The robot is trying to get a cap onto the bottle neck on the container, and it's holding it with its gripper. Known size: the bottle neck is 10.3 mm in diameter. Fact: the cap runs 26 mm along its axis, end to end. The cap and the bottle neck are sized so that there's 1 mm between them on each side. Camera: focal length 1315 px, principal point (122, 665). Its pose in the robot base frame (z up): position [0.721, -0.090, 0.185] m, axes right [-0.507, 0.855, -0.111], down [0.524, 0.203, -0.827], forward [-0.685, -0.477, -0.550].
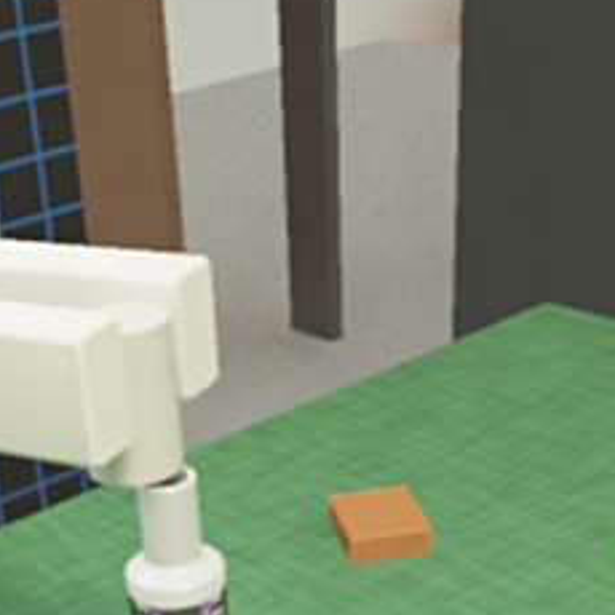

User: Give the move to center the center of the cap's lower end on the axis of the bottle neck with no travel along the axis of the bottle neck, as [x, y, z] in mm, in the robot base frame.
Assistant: [-1.4, 4.8, 0.0]

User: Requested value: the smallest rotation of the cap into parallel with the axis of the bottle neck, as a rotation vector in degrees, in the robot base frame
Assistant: [-1, 1, 0]

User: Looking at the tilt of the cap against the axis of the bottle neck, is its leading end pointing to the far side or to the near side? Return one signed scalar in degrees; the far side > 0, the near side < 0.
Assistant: -2

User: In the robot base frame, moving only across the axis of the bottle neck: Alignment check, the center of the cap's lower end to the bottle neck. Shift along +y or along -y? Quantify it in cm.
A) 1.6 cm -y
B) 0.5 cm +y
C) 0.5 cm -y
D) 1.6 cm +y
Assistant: B

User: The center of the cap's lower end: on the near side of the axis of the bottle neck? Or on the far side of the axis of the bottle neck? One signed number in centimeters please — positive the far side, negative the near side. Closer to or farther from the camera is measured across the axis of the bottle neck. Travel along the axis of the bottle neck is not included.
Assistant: +0.1

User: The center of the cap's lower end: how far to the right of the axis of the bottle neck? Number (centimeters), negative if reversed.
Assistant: -0.5

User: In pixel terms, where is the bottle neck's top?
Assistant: (165, 477)

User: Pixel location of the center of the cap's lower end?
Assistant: (136, 467)

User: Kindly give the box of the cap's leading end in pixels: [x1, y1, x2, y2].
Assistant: [89, 448, 183, 487]

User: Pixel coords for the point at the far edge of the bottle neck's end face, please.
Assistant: (163, 464)

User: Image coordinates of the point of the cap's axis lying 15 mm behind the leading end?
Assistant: (126, 384)

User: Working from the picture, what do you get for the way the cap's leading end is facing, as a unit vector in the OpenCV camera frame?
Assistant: [0.12, 0.84, 0.52]

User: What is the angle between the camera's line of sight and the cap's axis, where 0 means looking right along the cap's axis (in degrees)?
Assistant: 67

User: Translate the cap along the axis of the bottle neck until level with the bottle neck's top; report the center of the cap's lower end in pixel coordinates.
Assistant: (137, 477)

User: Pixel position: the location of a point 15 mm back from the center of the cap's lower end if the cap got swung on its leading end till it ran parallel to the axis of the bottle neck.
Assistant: (127, 385)

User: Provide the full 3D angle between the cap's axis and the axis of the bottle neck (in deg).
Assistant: 2
